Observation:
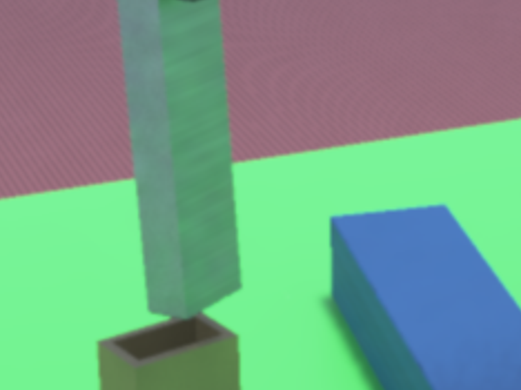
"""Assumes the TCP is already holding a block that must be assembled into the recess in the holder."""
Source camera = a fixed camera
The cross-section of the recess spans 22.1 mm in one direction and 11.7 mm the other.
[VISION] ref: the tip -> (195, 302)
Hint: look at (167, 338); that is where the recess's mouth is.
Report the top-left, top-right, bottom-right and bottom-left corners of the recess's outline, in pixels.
(111, 341), (195, 315), (223, 334), (138, 360)

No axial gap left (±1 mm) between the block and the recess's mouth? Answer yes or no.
no

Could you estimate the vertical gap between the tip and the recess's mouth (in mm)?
7

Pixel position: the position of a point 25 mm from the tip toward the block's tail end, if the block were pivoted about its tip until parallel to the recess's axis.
(191, 197)

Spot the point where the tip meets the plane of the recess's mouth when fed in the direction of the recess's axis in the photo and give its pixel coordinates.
(196, 329)

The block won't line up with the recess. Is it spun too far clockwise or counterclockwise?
It's spun 22° too far counterclockwise.

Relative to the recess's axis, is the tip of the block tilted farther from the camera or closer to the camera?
closer

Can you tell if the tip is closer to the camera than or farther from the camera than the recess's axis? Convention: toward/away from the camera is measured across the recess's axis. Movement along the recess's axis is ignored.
farther

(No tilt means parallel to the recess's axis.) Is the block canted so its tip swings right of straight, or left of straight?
Right

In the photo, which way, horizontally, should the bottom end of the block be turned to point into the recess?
Left
